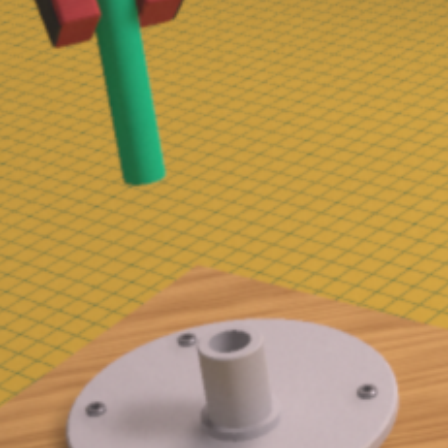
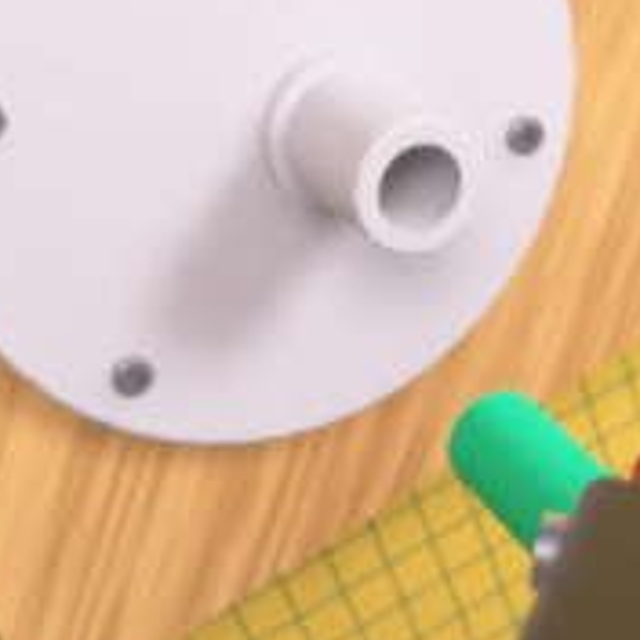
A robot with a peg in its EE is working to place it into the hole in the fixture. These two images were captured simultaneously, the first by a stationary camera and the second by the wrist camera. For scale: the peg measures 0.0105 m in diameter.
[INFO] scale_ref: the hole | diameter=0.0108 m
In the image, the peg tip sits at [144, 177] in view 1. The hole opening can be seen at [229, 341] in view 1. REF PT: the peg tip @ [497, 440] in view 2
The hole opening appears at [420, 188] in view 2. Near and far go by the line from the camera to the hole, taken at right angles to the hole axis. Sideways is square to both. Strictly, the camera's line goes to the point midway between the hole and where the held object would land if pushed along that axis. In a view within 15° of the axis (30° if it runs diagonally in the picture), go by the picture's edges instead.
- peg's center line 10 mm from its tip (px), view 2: [539, 483]
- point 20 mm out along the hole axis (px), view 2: [503, 247]
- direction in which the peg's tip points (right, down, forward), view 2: [-0.44, -0.42, 0.79]
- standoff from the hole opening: 43.8 mm
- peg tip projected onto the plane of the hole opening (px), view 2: [315, 282]
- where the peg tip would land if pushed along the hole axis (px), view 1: [172, 333]

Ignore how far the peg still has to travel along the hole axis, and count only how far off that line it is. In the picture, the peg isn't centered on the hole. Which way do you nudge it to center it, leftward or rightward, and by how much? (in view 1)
Rightward, 13.8 mm

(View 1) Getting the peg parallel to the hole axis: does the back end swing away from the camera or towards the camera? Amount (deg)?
5° towards

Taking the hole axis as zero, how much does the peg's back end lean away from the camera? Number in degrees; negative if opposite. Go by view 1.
5

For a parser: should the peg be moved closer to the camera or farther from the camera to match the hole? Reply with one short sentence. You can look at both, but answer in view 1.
It should be moved closer to the camera.

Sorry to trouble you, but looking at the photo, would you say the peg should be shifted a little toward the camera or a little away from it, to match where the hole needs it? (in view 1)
toward

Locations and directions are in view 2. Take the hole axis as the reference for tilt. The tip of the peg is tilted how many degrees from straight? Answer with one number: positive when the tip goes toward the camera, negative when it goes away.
-5°

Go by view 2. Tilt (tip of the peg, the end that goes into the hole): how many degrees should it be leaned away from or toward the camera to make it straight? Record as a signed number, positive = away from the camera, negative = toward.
-5°

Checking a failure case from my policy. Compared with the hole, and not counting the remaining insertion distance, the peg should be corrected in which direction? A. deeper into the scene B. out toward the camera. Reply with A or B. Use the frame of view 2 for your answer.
A

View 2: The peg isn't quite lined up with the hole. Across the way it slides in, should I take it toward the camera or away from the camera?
away
